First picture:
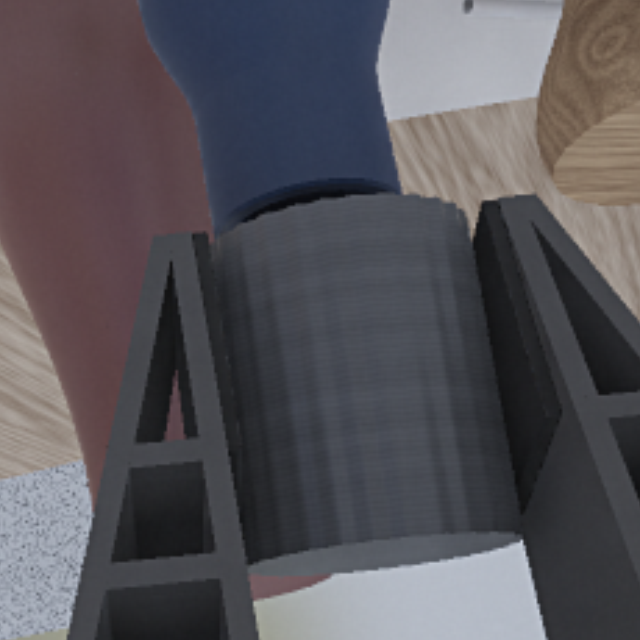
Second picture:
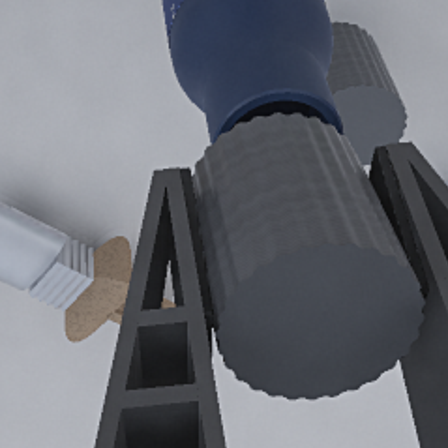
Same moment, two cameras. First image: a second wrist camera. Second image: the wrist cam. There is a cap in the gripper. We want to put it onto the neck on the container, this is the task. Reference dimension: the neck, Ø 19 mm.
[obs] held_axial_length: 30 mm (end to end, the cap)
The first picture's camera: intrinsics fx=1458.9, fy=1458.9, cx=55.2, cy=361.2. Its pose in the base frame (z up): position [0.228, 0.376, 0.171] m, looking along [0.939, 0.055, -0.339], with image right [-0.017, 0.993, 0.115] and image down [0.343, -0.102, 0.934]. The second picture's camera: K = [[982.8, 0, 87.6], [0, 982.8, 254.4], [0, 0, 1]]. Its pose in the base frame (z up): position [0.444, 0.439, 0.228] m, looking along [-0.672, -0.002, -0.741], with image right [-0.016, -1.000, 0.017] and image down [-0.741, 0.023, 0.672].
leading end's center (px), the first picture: (333, 242)
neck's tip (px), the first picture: (309, 225)
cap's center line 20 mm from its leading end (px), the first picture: (364, 446)
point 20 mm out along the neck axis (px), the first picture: (345, 415)
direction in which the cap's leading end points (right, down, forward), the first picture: [-0.09, -0.96, 0.26]
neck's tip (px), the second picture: (278, 145)
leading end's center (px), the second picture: (273, 189)
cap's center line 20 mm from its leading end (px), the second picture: (302, 274)
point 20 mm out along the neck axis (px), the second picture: (302, 236)
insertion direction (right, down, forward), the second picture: [-0.02, -0.67, 0.74]
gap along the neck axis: 0.004 m
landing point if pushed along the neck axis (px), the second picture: (269, 171)
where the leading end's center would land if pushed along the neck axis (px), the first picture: (325, 204)
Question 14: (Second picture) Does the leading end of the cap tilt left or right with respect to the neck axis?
left
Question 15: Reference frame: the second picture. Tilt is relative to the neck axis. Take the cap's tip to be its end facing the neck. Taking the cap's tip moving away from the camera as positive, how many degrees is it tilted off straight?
4°
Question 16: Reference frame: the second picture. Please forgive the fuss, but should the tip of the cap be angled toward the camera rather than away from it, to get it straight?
Yes
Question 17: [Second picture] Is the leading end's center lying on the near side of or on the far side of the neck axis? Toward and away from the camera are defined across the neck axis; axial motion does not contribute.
far side
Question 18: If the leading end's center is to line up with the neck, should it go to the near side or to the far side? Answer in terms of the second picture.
near side
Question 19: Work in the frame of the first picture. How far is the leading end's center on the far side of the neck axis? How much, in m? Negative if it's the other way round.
-0.004
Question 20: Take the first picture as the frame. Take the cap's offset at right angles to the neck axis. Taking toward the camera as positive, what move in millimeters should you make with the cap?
-4 mm
